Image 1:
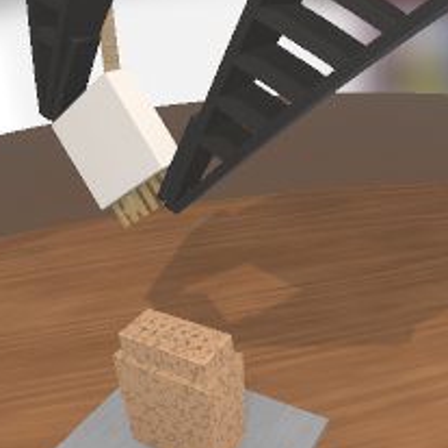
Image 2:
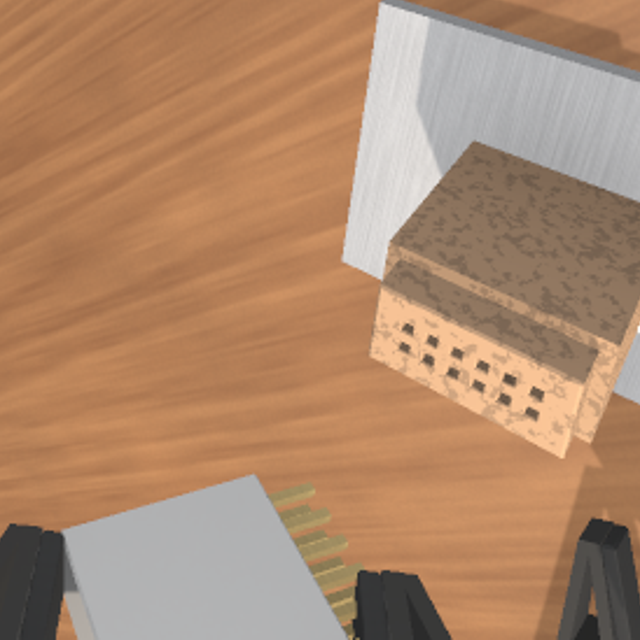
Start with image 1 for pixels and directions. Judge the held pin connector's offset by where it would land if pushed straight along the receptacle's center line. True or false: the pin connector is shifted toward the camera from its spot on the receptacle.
True

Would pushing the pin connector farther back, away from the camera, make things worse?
No

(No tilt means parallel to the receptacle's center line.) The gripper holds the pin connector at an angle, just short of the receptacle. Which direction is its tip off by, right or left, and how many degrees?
Right, 23 degrees

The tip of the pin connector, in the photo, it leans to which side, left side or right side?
right

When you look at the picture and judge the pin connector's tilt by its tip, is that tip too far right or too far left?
The tip is too far right.

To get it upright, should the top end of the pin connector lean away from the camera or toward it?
toward

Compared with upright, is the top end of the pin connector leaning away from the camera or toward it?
away
